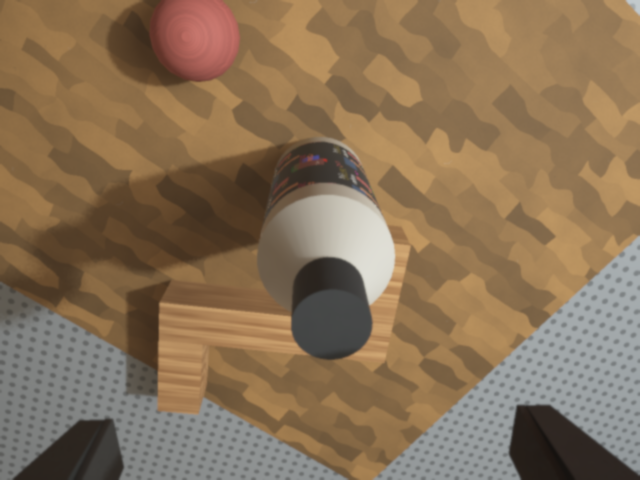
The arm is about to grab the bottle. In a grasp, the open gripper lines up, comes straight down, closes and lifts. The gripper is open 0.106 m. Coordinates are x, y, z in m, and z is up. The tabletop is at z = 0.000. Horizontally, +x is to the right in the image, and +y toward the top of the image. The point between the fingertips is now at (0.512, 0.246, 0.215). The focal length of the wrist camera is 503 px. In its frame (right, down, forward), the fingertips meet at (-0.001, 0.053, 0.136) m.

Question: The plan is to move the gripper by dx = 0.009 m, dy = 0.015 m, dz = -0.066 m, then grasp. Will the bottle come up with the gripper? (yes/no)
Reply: yes
